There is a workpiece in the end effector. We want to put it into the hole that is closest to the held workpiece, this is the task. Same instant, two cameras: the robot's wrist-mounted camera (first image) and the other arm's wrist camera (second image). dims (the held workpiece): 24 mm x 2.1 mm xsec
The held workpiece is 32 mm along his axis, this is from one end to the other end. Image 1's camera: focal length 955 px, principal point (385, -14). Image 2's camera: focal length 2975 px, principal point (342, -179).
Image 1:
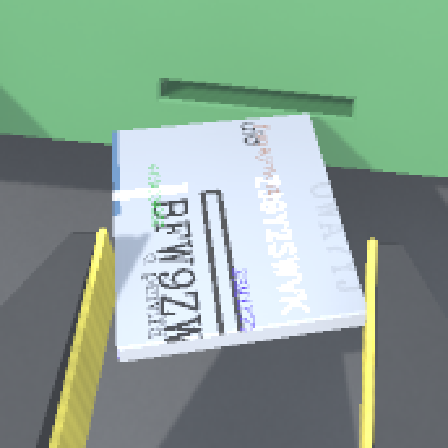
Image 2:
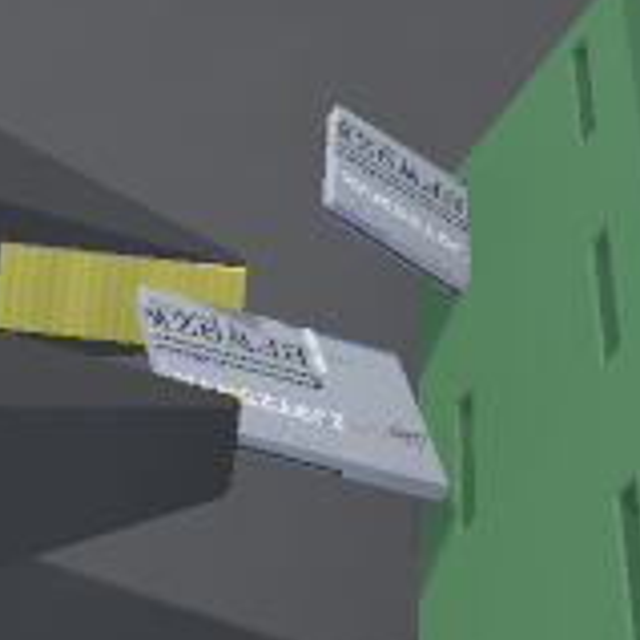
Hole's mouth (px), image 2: (464, 458)

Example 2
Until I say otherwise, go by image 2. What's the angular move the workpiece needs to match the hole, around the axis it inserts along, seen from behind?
4 degrees clockwise

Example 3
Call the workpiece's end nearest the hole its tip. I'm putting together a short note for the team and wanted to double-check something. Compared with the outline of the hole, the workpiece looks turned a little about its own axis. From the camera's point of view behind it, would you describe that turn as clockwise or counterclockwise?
Counterclockwise
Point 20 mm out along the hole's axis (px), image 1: (238, 185)
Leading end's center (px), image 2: (419, 425)
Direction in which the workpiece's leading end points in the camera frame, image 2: [0.88, 0.30, 0.37]
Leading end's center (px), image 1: (212, 127)
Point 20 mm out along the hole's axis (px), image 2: (311, 364)
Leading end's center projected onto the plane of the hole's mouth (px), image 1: (217, 110)
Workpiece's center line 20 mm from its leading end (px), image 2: (255, 382)
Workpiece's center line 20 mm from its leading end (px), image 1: (231, 246)
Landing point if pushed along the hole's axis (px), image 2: (452, 446)
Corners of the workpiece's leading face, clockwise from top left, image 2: (397, 353), (451, 486), (442, 502), (389, 368)

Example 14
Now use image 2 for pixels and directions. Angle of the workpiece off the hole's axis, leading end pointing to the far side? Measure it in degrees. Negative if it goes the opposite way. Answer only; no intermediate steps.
+9

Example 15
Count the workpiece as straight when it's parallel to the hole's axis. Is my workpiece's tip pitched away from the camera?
Yes.
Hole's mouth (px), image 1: (257, 99)

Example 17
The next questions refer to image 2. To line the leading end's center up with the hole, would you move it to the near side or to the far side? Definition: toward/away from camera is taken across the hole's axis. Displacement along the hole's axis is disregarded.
Near side

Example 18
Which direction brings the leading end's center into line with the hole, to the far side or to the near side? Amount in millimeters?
5 mm to the near side

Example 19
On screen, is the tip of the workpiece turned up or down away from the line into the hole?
up

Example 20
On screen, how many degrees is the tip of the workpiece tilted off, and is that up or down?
15°, up
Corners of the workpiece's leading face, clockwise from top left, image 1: (111, 130), (308, 112), (307, 125), (112, 144)

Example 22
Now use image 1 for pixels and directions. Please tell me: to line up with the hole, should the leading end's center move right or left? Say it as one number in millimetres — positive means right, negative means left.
+5

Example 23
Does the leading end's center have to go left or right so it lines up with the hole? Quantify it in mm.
5 mm right
